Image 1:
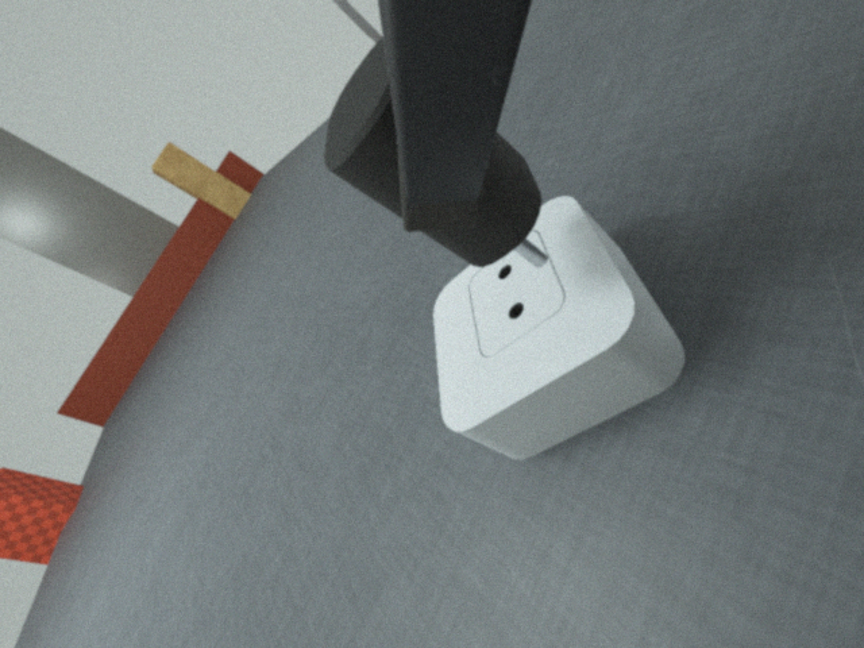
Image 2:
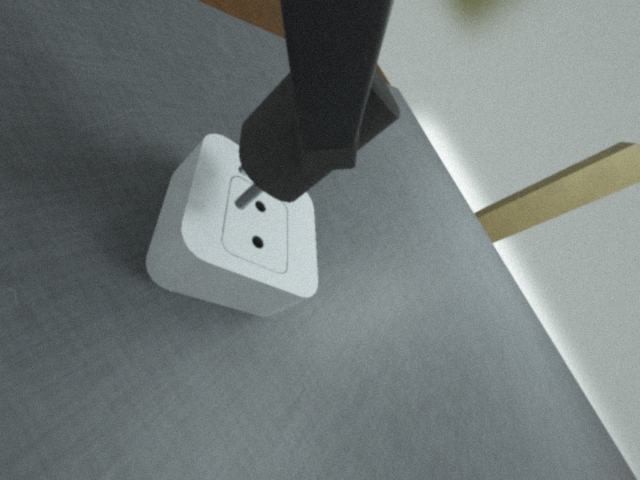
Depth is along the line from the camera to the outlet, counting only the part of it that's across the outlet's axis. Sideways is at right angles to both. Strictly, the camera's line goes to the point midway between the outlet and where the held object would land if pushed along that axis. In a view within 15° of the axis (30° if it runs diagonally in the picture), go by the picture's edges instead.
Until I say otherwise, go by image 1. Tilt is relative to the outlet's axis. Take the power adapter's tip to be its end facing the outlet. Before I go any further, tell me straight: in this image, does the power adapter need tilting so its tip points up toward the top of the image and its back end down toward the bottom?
No
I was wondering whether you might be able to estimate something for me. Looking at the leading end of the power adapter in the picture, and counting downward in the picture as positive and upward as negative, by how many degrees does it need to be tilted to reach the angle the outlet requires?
+3.0°
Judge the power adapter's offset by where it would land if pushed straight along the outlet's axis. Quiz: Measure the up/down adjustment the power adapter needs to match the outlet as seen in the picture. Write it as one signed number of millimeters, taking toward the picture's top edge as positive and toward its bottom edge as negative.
-16 mm
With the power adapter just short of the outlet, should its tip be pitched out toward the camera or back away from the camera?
Out toward the camera
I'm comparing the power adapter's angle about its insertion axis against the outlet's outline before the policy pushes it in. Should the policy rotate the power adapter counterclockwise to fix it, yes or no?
Yes.
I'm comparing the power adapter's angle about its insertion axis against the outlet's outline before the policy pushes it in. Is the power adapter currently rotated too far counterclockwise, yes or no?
No.
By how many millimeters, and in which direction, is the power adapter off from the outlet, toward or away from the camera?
7 mm toward the camera
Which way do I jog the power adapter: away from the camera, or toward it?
away
